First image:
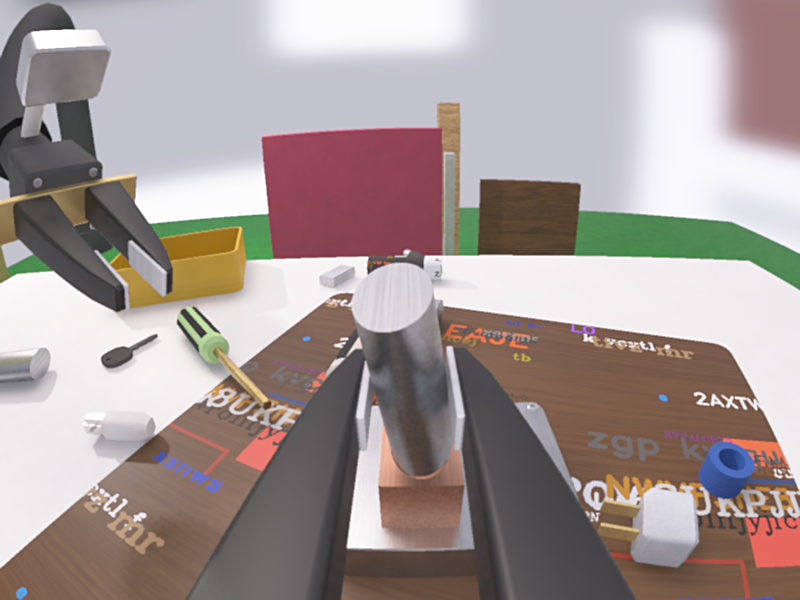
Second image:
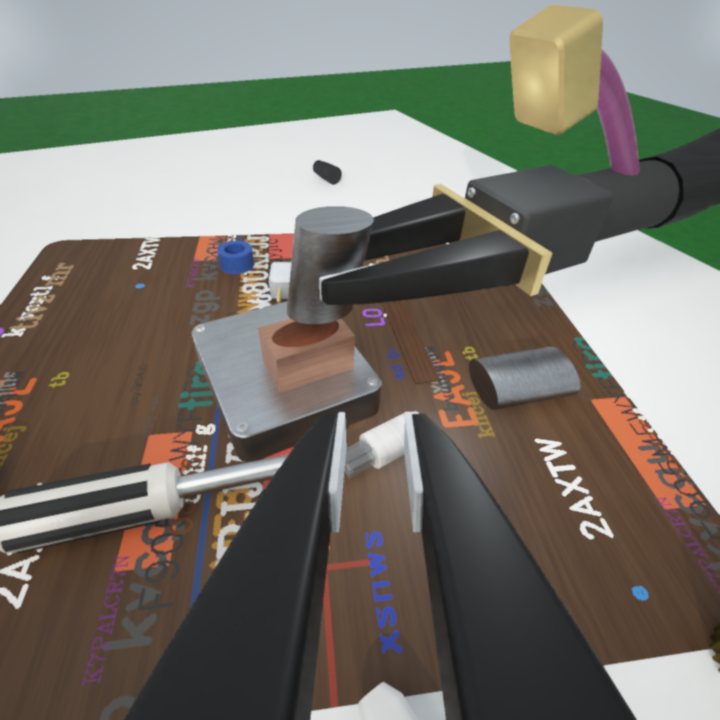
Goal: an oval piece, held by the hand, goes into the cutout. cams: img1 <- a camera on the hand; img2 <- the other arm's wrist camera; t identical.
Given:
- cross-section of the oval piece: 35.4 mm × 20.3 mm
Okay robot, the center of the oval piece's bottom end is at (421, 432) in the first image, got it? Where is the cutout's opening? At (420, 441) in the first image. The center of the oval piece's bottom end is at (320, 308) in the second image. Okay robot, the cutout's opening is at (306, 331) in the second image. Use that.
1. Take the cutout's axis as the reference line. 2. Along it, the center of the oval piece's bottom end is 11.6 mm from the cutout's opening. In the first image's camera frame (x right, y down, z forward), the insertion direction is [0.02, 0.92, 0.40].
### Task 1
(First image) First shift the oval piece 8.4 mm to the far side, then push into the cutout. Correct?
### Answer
Not yet. Swing the oval piece's top 9° right and 6° to the far side, pivoting on its lower end. Then make that move, and slide it straight in.
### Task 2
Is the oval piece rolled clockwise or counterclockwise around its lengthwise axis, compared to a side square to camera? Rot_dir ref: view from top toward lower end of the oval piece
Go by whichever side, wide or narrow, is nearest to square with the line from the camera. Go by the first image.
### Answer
clockwise
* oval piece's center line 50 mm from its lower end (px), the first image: (392, 293)
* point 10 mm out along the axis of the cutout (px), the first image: (420, 419)
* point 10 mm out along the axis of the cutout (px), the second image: (305, 315)
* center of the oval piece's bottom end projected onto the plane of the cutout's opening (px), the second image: (321, 327)
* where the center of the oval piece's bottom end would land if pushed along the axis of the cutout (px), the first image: (421, 458)
